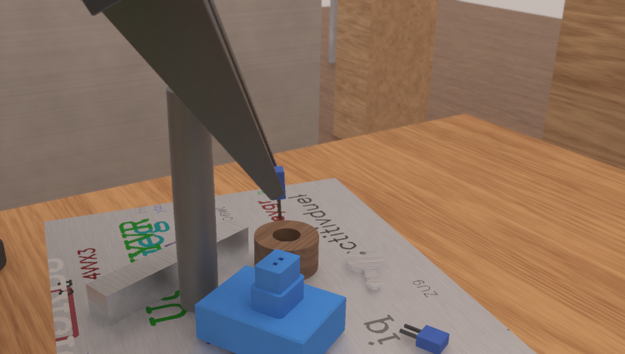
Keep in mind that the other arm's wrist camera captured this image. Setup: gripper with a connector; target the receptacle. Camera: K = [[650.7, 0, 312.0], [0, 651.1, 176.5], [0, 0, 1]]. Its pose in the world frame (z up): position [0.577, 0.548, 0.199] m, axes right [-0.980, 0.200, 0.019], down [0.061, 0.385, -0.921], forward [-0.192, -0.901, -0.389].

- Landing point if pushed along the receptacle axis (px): (279, 262)
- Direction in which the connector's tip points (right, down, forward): [0.05, 0.97, 0.24]

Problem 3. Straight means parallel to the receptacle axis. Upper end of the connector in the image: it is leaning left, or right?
left
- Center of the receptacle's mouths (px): (277, 261)
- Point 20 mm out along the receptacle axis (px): (277, 222)
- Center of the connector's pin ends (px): (279, 217)

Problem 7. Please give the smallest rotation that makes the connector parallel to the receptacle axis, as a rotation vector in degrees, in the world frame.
[-10, -2, 0]

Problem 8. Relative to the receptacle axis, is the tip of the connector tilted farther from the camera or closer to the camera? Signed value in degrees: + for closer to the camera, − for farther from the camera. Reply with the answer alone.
9

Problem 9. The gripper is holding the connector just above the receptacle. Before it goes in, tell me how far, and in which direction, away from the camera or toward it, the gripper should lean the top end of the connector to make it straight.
9 degrees, toward the camera

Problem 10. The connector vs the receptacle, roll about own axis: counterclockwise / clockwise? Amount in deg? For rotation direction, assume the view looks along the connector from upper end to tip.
Hard to tell from this view: somewhere between 8° counterclockwise and 41° counterclockwise. I'd look again from closer, or from another side.

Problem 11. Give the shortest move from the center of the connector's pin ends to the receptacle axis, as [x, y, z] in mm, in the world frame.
[0.7, -1.4, 0.0]

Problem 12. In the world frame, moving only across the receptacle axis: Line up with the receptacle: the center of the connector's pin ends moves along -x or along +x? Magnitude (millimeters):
+x, 1 mm

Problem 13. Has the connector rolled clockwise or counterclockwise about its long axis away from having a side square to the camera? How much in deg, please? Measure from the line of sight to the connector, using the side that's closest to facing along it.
Unclear from this view: somewhere between 8° clockwise and 24° counterclockwise. I'd look again from closer, or from another side.

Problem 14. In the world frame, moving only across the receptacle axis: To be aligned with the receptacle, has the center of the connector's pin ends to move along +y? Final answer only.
No
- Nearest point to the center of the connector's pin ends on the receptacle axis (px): (277, 216)
